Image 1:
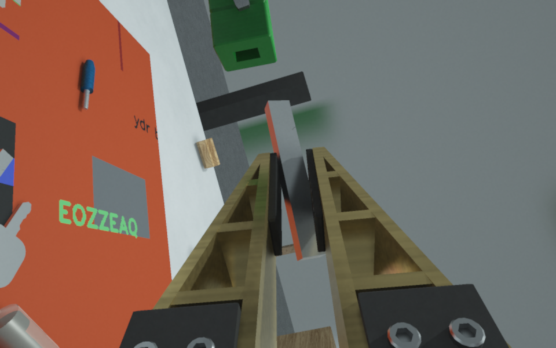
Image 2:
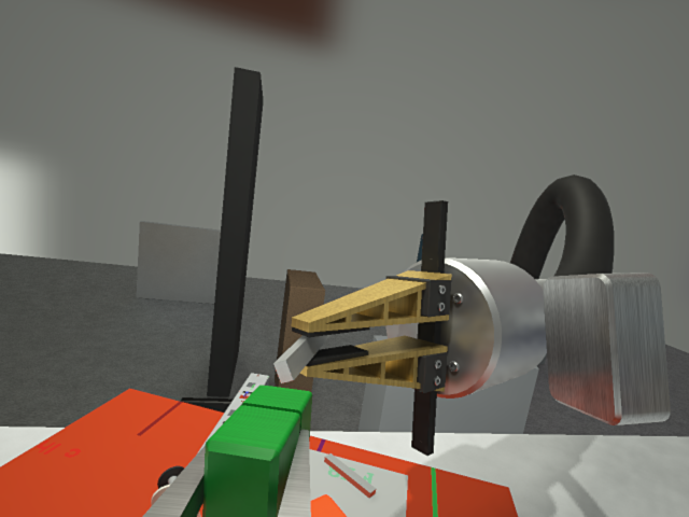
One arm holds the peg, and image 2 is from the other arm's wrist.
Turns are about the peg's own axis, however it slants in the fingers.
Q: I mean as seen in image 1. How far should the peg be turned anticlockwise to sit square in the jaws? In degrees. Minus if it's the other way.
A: 21
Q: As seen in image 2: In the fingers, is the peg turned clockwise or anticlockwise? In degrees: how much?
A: Anticlockwise, 21°
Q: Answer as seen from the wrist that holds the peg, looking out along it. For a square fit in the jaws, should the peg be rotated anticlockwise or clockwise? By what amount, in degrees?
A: Anticlockwise, 21°
